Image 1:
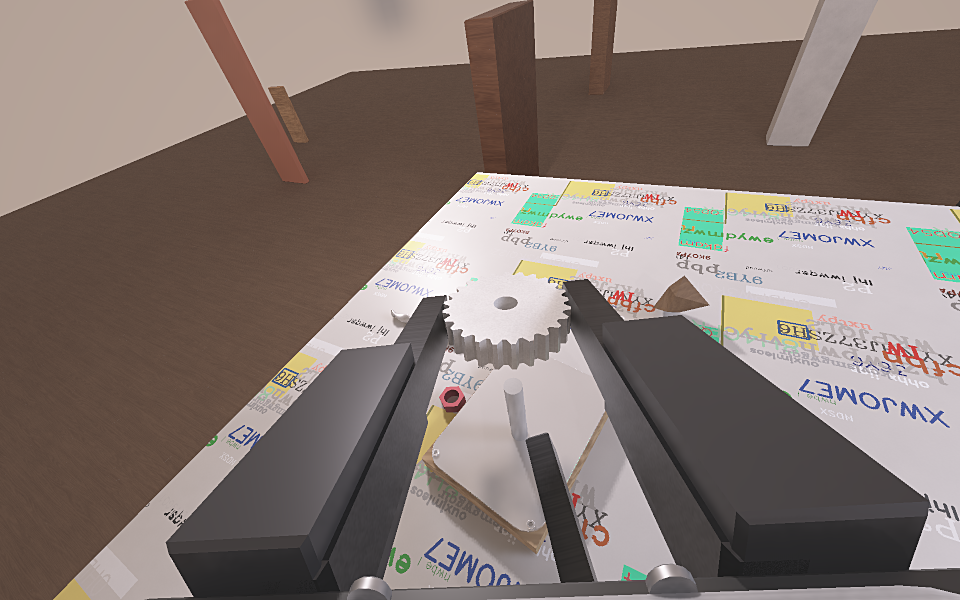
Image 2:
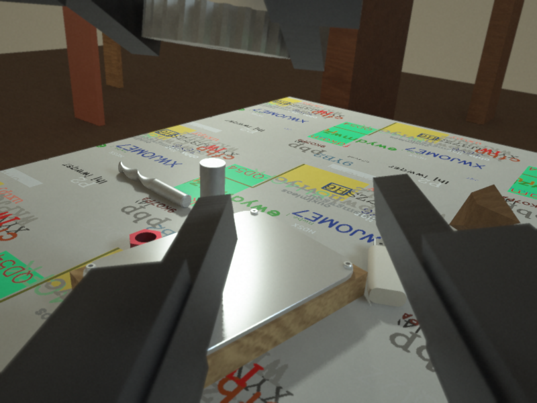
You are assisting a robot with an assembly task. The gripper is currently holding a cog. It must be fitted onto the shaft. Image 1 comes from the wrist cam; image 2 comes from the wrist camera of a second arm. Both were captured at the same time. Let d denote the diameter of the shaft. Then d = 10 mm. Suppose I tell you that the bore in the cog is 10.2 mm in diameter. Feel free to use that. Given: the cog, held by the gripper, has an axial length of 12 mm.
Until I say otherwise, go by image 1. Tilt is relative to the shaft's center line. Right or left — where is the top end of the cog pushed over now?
It is pushed over to the right.

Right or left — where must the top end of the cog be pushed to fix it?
It must be pushed to the left.

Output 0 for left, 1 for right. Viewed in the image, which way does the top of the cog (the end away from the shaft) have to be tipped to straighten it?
0

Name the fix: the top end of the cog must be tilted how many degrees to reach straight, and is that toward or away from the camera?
10 degrees toward the camera

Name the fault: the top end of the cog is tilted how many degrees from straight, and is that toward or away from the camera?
10 degrees away from the camera

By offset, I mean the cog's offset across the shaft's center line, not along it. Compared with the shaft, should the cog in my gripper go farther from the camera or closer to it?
It should go closer to the camera.

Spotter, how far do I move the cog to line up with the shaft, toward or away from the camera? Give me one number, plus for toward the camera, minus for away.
+3 mm

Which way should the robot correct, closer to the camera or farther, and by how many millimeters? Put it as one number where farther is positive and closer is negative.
-3 mm

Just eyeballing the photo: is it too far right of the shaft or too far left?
It's too far right.
